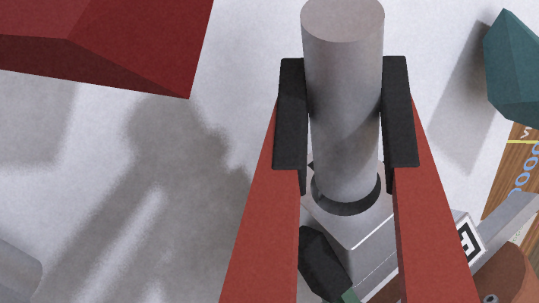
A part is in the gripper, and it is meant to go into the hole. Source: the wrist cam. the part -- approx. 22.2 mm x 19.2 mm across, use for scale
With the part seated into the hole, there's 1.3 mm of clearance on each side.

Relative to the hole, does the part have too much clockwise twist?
Yes.
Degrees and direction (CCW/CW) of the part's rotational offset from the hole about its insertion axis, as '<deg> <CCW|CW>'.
41 CW
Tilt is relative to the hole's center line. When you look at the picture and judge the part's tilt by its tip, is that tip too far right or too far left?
The tip is too far left.
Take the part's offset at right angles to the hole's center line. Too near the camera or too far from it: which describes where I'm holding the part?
Too far from it.
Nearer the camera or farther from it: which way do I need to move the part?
Nearer the camera.
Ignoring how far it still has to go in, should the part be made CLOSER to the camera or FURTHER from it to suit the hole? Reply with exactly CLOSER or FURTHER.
CLOSER
